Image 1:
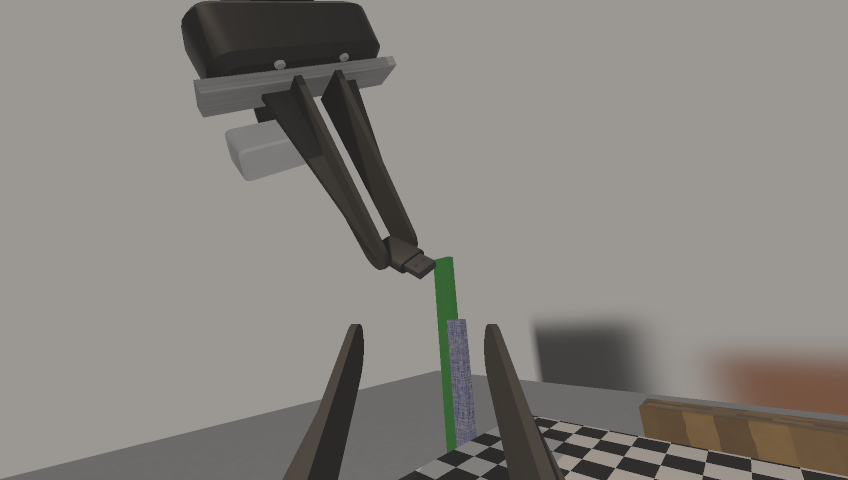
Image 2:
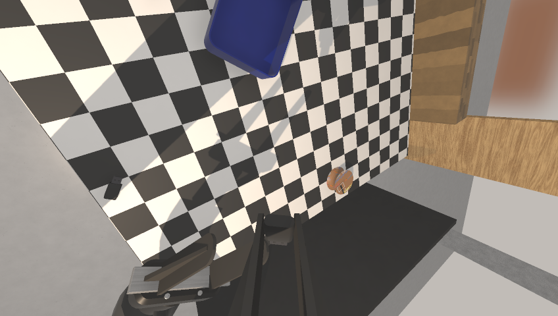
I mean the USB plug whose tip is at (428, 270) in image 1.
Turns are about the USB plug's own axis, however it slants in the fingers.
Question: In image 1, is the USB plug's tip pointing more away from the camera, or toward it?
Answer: toward
